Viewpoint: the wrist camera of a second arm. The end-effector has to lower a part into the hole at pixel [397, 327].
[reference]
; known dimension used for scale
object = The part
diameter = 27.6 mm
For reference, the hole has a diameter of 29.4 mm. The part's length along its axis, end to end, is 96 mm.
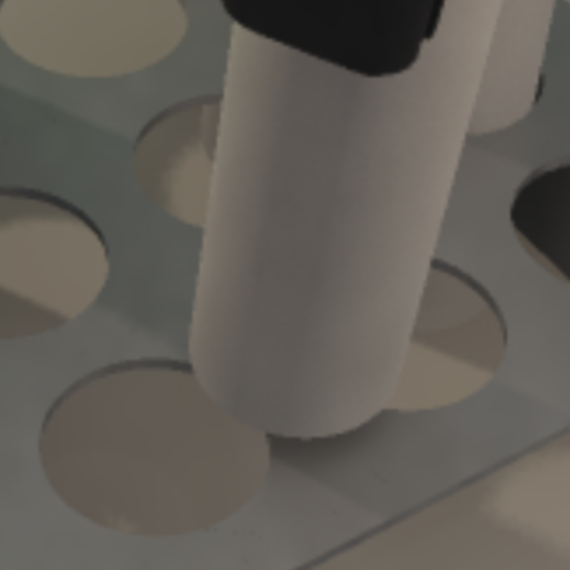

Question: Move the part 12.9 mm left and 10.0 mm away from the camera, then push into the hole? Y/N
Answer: No. That move goes the wrong way. Swing the part's rear end 3.6° left and 3.1° away from the camera, pivoting on its leading end. Shift the part 12.9 mm right and 10.0 mm away from the camera. Then guide it straight in.
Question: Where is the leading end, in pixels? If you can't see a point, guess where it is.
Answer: (294, 357)
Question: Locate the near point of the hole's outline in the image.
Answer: (388, 409)
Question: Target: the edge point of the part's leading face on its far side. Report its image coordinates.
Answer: (305, 286)
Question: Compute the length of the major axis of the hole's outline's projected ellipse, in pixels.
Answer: 220 px
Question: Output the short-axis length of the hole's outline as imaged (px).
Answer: 157 px
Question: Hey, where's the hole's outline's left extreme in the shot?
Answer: (288, 313)
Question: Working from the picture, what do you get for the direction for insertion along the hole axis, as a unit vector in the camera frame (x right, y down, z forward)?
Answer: [-0.04, 0.64, 0.76]
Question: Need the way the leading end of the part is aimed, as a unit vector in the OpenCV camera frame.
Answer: [-0.10, 0.59, 0.80]
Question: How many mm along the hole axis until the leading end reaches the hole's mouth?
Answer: 2.3 mm
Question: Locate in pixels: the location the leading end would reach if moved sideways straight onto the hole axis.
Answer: (399, 315)
